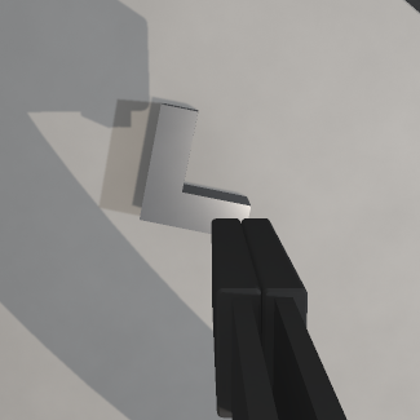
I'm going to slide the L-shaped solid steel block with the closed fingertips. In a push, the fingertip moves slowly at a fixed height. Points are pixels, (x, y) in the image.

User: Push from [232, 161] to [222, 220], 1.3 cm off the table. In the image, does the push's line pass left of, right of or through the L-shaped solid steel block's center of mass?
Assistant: Right of it

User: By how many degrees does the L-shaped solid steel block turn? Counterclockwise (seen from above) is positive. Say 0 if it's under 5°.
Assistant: -32
